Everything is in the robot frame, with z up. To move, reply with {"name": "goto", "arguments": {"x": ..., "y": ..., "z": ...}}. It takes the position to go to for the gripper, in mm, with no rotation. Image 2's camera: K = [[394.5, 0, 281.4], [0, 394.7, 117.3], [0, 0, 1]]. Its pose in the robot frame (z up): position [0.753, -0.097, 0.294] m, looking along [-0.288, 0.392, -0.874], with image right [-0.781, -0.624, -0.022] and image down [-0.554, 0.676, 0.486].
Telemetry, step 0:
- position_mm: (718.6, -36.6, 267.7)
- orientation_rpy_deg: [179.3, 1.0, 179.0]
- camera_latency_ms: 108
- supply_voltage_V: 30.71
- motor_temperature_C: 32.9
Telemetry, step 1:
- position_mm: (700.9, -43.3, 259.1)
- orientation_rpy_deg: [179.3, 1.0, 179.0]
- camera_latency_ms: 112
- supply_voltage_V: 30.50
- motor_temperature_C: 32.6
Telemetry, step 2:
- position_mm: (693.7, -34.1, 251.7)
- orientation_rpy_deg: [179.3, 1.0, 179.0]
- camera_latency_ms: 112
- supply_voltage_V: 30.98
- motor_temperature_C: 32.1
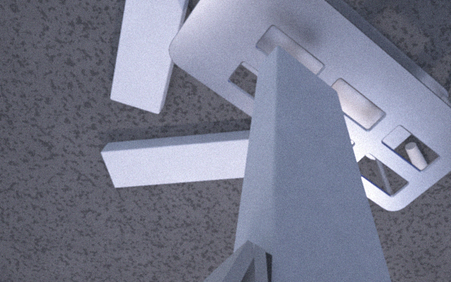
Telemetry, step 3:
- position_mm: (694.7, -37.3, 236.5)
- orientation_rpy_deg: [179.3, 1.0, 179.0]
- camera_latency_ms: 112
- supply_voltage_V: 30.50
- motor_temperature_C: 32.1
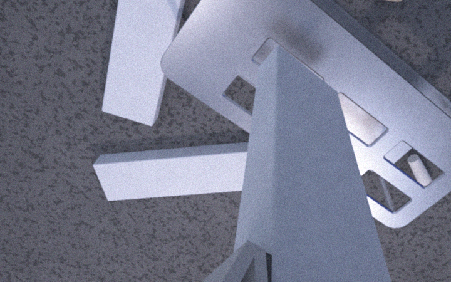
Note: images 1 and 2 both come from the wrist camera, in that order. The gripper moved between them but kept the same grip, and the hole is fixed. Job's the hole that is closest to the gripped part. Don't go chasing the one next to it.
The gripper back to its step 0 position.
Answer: {"name": "goto", "arguments": {"x": 718.6, "y": -36.6, "z": 267.7}}
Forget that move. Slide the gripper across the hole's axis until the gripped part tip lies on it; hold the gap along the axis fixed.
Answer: {"name": "goto", "arguments": {"x": 694.5, "y": -28.3, "z": 236.5}}
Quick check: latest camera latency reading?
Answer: 112 ms
